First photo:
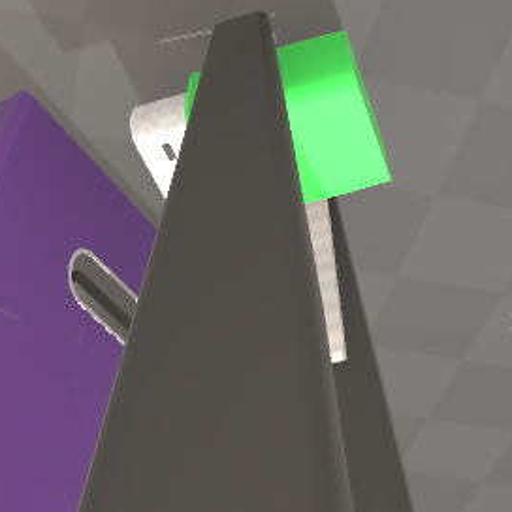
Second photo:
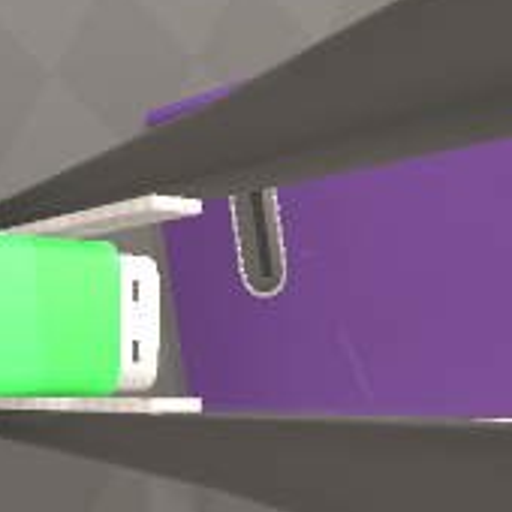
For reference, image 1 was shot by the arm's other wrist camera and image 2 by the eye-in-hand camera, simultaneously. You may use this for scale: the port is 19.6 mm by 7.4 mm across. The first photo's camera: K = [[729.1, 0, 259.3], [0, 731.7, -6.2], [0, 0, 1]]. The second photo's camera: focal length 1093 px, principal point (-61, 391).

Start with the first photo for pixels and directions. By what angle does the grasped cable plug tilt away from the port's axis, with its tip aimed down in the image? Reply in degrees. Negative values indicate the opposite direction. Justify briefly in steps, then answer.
Tip at (157, 163)
30 mm back along its center line: (353, 109)
If it were straight, that would be at (337, 79)
The difference has a component of 32.3 px down in the image
At about 7.32 px/mm, that's 32.3 / 7.32 = 4.4 mm
Its back end leans asin(4.4 / 30) = 8° that way, so its tip points up in the image
So: -8
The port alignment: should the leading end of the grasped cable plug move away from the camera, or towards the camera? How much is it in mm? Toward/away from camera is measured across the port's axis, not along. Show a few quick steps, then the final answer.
The first photo: tip at (157, 163), port at (114, 305)
The second photo: tip at (142, 323), port at (256, 223)
Let g be the gap along the axis, d the offset away from the first photo's camera, and s the offset downward in the first photo
s ≈ -15.9 mm
In the first photo it looks 11.4 mm out along the axis: 0.83 g + 0.55 d + 0.05 s = 11.4
In the second photo it looks 11.3 mm across the axis (down is positive): -0.63 d - 0.77 s = 11.3
Solving: g = 13.7 mm, d = 1.5 mm
So: 1.5 mm towards
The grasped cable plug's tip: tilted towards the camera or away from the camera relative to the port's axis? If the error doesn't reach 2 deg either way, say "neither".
Towards
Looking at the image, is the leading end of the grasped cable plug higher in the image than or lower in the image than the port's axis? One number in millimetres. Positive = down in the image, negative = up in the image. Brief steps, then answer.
Tip at (157, 163), port at (114, 305)
Gap along the axis ≈ 13.6 mm
Pushed straight in, it lands at (83, 198)
Its miss has a component of 110.7 px up in the image
Scale that way ≈ 6.95 px/mm
Offset = 110.7 / 6.95 = 15.9 mm
So: -15.9
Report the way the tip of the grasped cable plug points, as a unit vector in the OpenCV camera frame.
[-0.94, 0.29, 0.15]
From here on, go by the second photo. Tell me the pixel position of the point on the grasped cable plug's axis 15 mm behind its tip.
(57, 319)
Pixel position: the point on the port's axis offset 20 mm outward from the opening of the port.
(148, 242)
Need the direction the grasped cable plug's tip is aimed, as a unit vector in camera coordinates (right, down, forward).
[0.87, 0.00, 0.49]
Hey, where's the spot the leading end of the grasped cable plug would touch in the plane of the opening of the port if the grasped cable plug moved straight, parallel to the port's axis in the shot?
(211, 307)
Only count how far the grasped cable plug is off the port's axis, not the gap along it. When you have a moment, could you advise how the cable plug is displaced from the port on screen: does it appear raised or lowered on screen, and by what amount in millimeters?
Lowered, 10.8 mm
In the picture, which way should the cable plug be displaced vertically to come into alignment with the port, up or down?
Up
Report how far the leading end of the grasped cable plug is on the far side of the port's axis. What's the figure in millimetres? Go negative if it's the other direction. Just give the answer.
11.8
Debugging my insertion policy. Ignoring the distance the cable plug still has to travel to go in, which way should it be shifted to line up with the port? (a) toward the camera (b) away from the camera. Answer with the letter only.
a
